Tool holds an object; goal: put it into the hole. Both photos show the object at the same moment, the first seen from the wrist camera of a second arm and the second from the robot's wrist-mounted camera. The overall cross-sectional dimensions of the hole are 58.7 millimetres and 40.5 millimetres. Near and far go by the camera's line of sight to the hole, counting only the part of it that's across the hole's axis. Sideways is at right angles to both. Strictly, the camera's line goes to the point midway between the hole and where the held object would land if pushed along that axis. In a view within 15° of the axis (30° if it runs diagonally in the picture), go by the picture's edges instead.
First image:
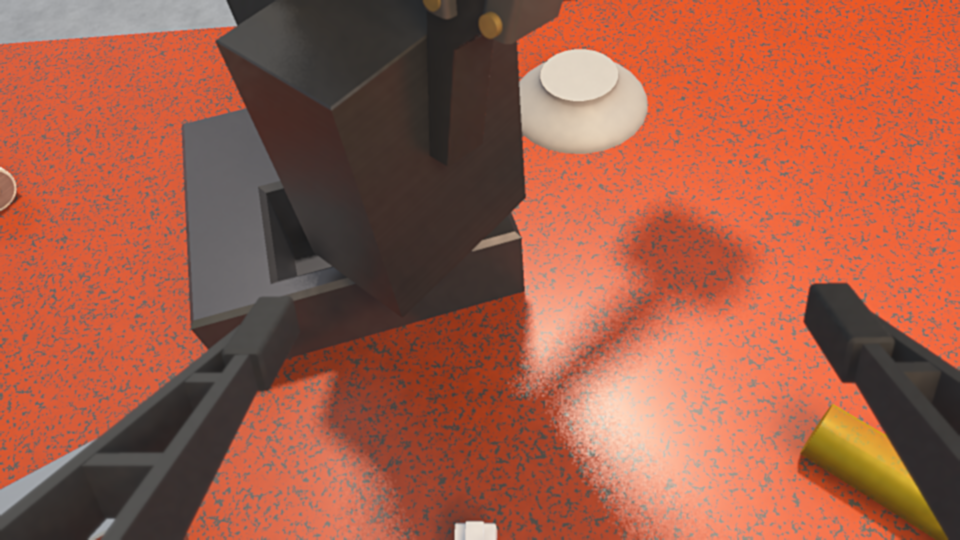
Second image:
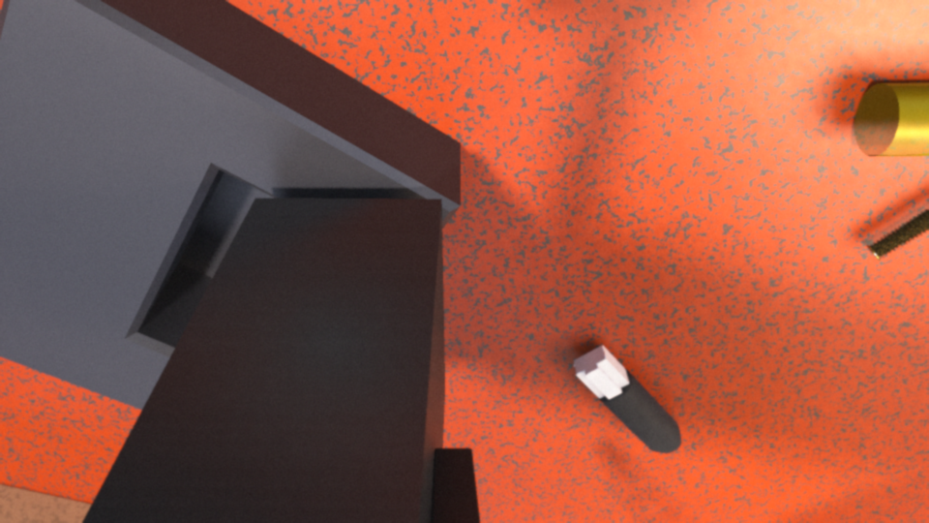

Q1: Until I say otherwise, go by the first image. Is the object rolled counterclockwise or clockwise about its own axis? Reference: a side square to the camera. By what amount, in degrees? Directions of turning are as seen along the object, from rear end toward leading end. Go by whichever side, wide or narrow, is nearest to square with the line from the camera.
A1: Counterclockwise, 36 degrees
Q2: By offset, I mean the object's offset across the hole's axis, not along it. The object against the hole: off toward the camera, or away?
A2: toward the camera
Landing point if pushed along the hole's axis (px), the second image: [364, 282]
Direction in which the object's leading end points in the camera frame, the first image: [0.09, 0.57, 0.81]
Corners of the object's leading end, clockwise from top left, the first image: [316, 253], [437, 149], [524, 199], [402, 317]
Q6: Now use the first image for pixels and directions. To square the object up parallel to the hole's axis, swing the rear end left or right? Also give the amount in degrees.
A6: 0 degrees
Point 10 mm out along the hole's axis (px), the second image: [238, 325]
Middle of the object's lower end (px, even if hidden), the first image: [421, 226]
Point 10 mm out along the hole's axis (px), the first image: [346, 189]
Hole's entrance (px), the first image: [353, 208]
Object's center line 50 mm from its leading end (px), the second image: [321, 484]
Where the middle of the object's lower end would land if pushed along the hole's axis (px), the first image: [425, 240]
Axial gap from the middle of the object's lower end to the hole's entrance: 8 mm
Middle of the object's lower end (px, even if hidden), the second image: [360, 302]
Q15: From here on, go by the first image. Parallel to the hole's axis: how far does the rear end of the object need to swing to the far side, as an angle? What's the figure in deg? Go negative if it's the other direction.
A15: -1
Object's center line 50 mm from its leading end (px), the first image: [391, 106]
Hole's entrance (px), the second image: [249, 298]
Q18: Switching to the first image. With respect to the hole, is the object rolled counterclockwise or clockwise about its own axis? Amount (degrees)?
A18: Counterclockwise, 34 degrees
